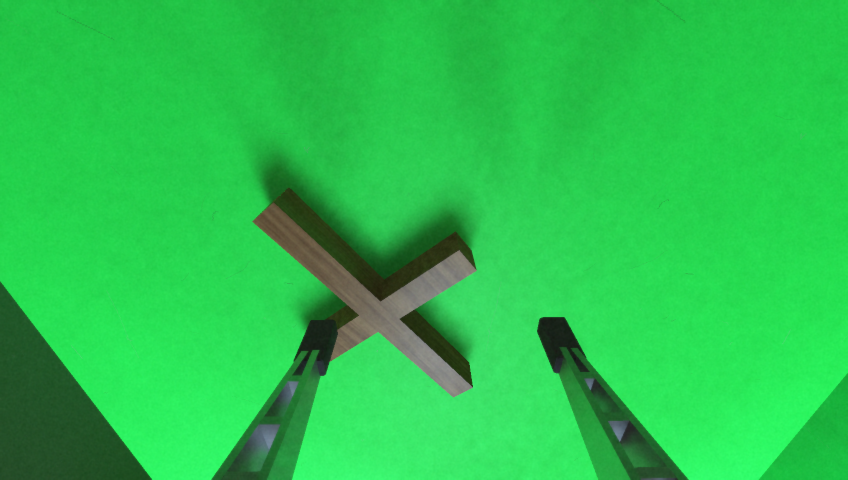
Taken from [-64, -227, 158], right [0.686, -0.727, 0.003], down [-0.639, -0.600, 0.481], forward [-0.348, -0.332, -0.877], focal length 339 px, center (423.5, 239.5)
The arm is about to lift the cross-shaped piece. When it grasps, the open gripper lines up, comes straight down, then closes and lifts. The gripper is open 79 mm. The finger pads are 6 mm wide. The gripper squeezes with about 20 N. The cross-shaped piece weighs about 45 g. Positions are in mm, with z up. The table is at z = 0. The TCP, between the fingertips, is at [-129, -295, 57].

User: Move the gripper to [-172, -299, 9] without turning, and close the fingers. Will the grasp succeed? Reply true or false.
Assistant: true
